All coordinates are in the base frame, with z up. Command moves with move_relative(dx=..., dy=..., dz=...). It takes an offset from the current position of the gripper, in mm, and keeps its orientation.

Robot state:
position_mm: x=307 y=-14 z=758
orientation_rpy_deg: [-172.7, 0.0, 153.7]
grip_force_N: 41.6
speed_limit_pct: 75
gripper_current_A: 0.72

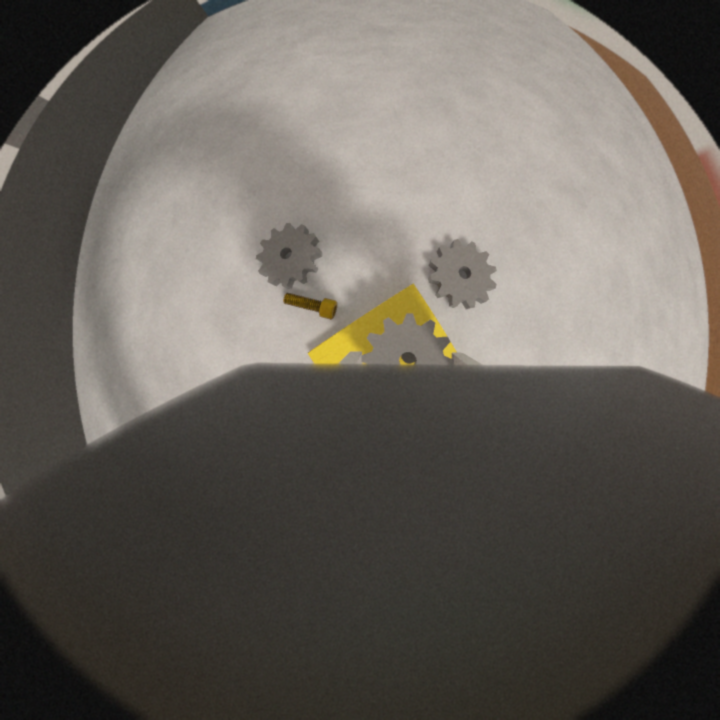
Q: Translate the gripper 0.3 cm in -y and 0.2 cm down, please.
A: move_relative(dx=0, dy=-3, dz=-2)
